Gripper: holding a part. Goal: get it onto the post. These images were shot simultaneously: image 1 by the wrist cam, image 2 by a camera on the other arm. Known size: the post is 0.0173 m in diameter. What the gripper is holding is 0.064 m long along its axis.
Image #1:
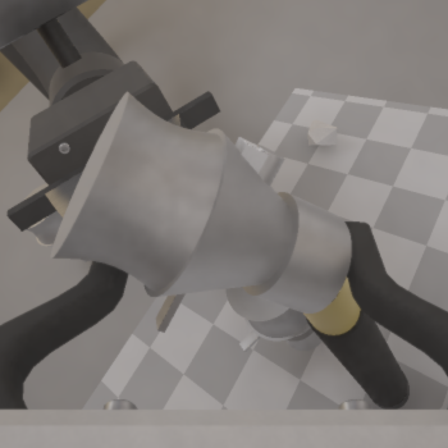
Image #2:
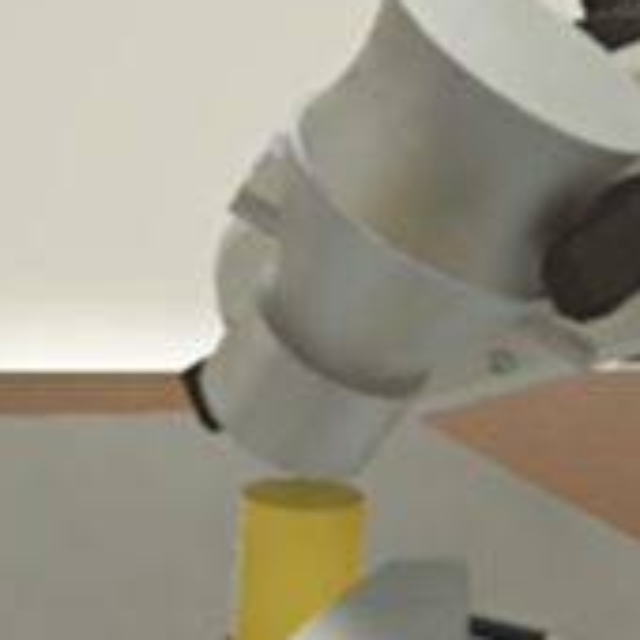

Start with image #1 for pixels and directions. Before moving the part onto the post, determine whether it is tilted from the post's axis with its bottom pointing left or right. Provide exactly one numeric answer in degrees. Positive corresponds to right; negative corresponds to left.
34
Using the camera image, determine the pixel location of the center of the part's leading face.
(317, 261)
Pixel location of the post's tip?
(313, 279)
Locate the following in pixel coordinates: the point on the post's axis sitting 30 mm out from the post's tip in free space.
(278, 228)
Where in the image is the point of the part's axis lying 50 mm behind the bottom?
(146, 193)
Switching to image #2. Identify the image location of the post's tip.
(303, 494)
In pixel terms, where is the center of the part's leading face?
(289, 409)
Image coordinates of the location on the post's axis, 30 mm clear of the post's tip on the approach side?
(319, 283)
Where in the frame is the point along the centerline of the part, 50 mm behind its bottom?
(471, 135)
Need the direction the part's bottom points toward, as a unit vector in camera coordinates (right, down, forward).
[-0.53, 0.71, 0.46]
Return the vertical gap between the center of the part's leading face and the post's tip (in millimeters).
11.3 mm
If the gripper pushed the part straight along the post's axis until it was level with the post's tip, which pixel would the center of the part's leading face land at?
(284, 486)
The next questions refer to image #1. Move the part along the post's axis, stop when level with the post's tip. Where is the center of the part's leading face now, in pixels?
(328, 278)
